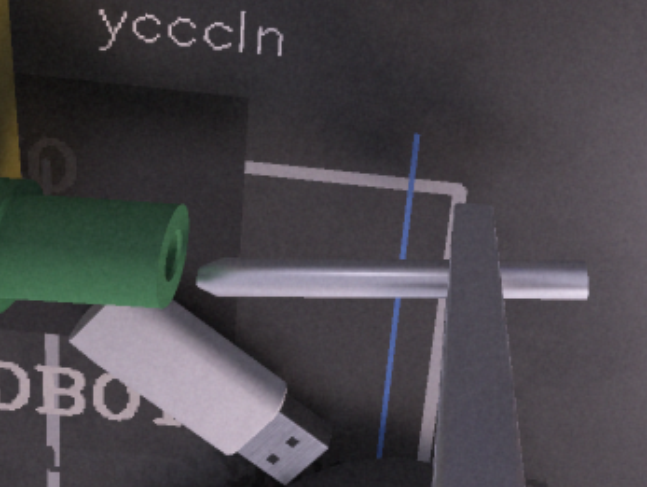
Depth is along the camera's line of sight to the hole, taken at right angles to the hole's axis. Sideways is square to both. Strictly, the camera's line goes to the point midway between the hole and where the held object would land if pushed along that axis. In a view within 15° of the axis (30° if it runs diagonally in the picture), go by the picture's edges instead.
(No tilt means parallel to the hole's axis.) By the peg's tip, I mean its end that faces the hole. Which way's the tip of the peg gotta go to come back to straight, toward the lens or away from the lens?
Toward

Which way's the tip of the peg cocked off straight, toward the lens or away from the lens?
Away

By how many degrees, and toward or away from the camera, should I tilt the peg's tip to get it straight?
2 degrees, toward the camera.

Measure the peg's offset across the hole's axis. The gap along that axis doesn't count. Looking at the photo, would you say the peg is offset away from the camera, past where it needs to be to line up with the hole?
Yes

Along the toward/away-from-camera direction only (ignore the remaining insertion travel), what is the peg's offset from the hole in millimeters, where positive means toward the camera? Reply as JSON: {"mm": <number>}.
{"mm": -5.5}

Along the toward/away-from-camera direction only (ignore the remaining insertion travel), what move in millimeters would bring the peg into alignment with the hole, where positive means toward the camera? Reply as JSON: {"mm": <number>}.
{"mm": 5.5}

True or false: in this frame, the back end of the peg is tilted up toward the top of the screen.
True

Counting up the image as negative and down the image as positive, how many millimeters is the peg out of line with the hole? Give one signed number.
+2.6 mm
